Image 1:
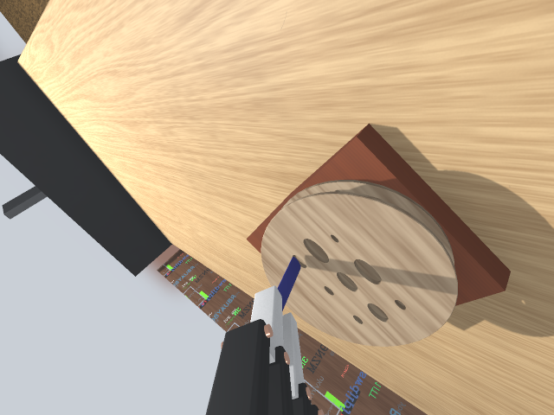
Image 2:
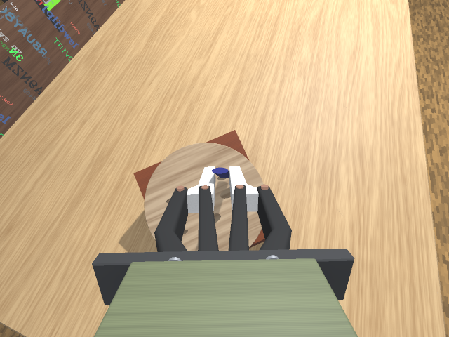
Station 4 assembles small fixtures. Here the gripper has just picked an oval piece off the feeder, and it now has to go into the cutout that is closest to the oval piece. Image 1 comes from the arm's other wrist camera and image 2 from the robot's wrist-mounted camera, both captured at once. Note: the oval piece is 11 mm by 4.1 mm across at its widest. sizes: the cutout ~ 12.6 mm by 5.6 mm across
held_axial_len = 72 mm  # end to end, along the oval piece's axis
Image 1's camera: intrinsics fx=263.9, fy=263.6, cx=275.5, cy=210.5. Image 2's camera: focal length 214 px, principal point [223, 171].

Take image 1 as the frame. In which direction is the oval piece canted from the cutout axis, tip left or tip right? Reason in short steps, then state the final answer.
Tip at [296, 262]
20 mm back along its center line: [286, 284]
If it were straight, that would be at [284, 283]
The difference has a component of 2.5 px right
At about 1.66 px/mm, that's 2.5 / 1.66 = 1.5 mm
Its tail end leans asin(1.5 / 20) = 4° that way, so its tip points left
So: Left
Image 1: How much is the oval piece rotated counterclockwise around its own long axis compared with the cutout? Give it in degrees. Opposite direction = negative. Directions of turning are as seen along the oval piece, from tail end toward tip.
-23
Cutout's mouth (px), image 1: [299, 261]
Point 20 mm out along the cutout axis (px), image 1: [288, 281]
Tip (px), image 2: [225, 176]
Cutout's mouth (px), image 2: [223, 176]
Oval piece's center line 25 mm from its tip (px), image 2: [223, 174]
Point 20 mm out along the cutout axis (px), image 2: [223, 175]
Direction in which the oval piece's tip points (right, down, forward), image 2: [0.05, 0.07, 1.00]
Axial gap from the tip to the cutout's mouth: 3.3 mm
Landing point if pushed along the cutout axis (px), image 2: [224, 176]
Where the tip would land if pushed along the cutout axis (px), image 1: [298, 259]
